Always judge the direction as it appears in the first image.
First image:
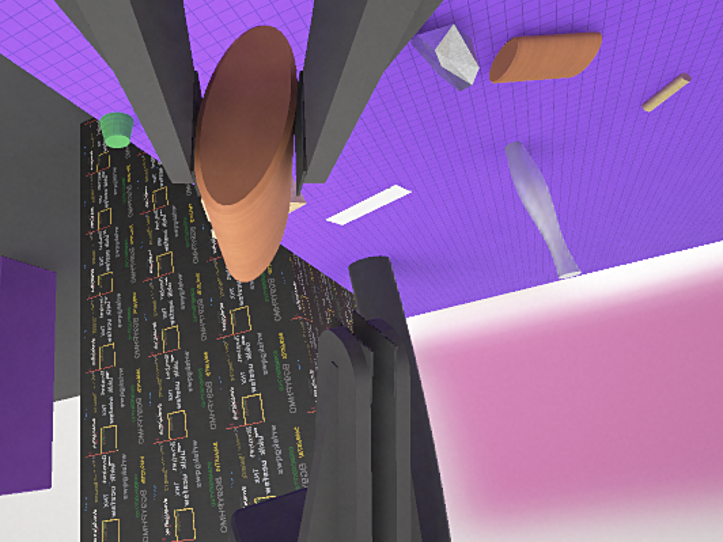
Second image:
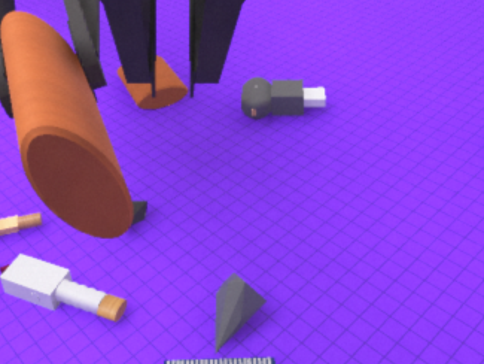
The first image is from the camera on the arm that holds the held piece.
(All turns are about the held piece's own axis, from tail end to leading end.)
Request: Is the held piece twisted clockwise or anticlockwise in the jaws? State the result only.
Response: Clockwise

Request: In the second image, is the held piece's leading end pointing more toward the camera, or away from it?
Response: Toward
